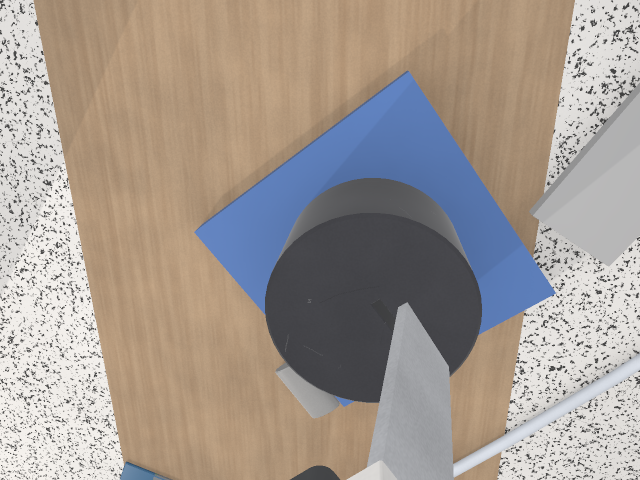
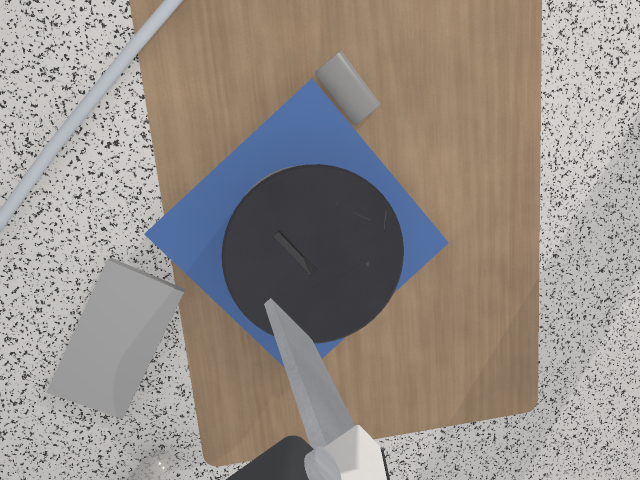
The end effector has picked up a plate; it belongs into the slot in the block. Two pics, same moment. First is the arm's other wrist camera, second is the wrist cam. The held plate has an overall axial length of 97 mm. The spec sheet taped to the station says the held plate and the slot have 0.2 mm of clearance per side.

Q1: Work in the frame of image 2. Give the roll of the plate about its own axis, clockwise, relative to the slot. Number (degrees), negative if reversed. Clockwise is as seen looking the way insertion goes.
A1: +2
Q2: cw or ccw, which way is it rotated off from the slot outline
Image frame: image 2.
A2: cw
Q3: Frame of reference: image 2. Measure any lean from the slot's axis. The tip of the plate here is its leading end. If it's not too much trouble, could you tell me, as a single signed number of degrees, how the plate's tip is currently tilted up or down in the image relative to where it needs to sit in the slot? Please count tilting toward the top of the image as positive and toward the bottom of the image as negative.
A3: +5°
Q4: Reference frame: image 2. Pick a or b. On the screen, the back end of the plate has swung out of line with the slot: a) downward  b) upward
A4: a
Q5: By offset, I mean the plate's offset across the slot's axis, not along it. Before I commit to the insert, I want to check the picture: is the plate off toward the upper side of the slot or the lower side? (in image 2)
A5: It's off toward the lower side in the picture.
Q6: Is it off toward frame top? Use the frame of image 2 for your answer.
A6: No
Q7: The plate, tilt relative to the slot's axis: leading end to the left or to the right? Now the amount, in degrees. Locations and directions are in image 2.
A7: Left, 7°
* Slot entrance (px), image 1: (394, 325)
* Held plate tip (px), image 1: (423, 336)
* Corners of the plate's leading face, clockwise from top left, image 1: (398, 306), (407, 302), (449, 366), (439, 370)
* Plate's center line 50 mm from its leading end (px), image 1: (417, 440)
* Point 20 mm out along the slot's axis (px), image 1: (396, 355)
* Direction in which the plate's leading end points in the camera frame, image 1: [0.22, -0.25, 0.94]
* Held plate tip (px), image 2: (288, 322)
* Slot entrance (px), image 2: (295, 253)
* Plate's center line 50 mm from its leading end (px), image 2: (325, 408)
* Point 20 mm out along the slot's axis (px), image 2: (298, 263)
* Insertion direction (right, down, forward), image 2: [-0.13, -0.17, 0.98]
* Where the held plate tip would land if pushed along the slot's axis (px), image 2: (284, 293)
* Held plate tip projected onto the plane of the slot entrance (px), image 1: (415, 284)
